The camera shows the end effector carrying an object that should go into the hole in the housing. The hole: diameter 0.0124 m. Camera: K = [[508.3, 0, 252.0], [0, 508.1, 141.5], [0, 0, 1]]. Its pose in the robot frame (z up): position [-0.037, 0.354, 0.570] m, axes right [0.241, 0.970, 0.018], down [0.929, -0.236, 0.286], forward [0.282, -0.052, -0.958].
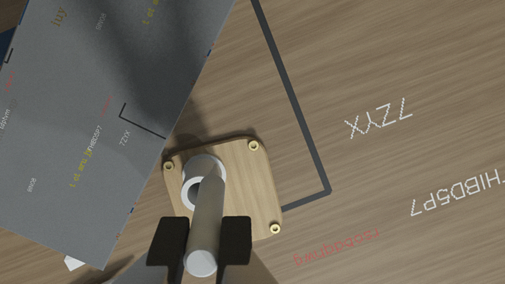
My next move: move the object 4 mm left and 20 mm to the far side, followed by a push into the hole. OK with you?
Yes. It's already straight, so go ahead.
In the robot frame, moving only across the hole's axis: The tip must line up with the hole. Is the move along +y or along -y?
-y
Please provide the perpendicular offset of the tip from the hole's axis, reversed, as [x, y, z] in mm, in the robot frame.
[16.7, -12.7, 0.0]
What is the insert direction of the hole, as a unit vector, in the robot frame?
[0.00, 0.00, -1.00]
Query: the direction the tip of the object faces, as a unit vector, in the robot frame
[0.01, -0.01, -1.00]
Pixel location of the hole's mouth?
[200, 194]
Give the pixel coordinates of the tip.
[215, 165]
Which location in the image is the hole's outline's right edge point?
[213, 196]
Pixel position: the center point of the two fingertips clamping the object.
[206, 229]
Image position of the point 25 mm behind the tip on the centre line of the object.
[212, 185]
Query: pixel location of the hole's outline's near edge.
[202, 182]
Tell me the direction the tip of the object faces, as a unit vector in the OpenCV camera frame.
[-0.02, -0.27, 0.96]
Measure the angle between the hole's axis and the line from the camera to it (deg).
23
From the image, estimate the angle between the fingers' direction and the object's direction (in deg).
0
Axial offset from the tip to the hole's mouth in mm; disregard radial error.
14 mm
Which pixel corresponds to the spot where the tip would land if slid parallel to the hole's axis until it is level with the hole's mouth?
[217, 155]
